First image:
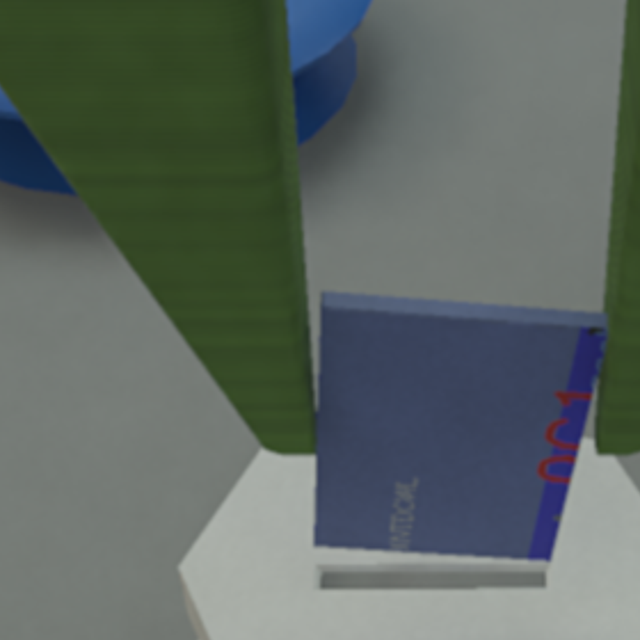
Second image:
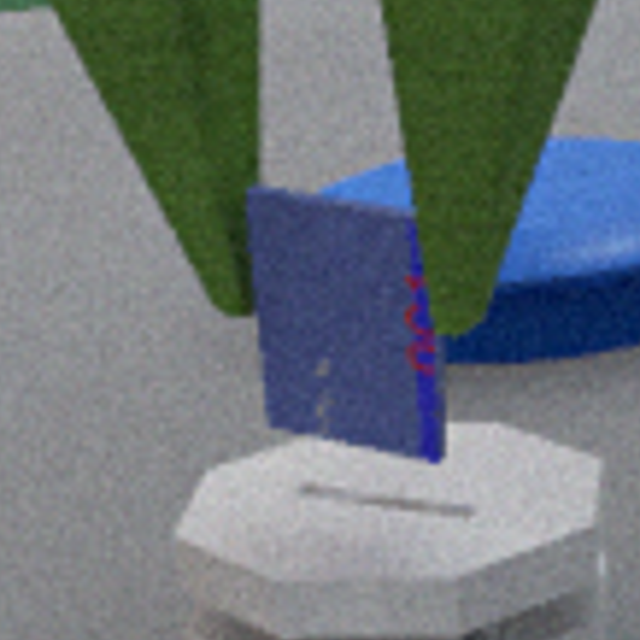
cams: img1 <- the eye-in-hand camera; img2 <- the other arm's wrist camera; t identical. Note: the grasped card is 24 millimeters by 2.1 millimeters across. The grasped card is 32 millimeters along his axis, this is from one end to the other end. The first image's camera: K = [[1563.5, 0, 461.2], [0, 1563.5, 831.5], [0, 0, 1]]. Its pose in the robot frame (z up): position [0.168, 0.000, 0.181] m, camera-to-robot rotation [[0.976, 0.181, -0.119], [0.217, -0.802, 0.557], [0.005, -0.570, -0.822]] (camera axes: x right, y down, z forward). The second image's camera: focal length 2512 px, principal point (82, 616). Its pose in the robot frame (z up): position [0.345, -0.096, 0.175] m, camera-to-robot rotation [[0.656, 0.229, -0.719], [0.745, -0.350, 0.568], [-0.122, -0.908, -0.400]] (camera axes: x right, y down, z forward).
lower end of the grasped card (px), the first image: (432, 547)
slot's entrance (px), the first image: (433, 576)
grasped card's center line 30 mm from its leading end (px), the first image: (463, 327)
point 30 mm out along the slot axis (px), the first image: (430, 347)
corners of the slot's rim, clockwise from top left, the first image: (320, 568), (546, 567), (547, 585), (319, 585)
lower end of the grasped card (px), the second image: (355, 442)
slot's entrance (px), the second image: (382, 500)
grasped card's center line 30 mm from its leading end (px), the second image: (340, 217)
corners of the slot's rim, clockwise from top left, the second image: (293, 492), (304, 485), (475, 508), (465, 516)
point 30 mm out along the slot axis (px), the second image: (364, 269)
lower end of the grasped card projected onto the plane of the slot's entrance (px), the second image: (361, 516)
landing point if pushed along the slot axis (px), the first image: (433, 613)
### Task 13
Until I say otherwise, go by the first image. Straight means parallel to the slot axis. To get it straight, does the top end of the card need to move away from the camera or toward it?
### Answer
Away
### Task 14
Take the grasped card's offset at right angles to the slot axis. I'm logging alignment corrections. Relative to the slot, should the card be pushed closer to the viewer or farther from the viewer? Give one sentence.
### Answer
It should be pushed farther from the viewer.
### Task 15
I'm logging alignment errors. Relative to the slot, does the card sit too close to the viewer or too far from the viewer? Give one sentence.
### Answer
It sits too close to the viewer.
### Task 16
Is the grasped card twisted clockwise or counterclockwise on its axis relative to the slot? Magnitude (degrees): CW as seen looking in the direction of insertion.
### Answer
0°
